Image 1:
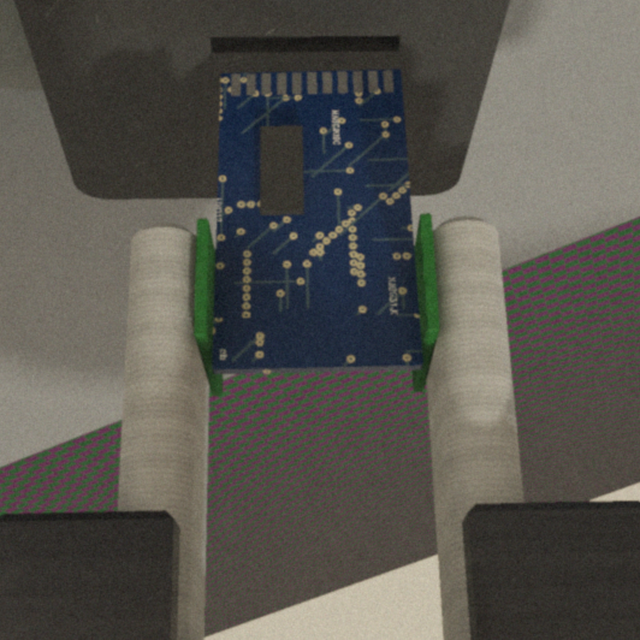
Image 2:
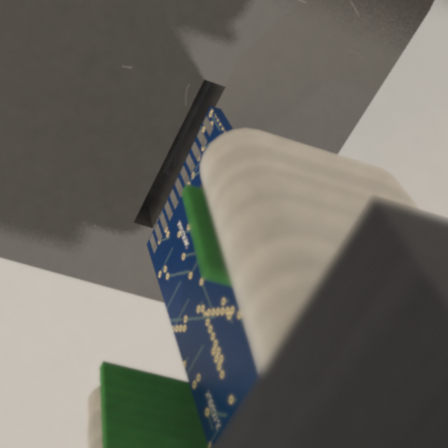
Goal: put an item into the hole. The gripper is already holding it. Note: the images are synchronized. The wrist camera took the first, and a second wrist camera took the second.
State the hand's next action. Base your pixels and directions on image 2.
Swing the item's tail end 4° left and 2° closer to the camera, pivoting on its leading end. Twist it 2° clockwise, as seen from its tail end. Then slide it straight in.
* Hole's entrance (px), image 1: (305, 44)
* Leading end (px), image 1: (311, 74)
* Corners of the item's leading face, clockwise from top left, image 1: (221, 72), (400, 68), (400, 76), (222, 80)
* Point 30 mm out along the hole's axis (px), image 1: (311, 240)
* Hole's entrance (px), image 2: (176, 158)
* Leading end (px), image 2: (181, 179)
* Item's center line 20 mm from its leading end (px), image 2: (218, 266)
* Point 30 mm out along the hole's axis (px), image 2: (214, 286)
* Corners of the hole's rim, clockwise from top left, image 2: (204, 79), (225, 86), (152, 228), (133, 222)
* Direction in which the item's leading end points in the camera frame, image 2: [-0.10, -0.56, 0.83]
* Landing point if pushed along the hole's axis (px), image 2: (176, 162)
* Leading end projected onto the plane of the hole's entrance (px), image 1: (309, 43)
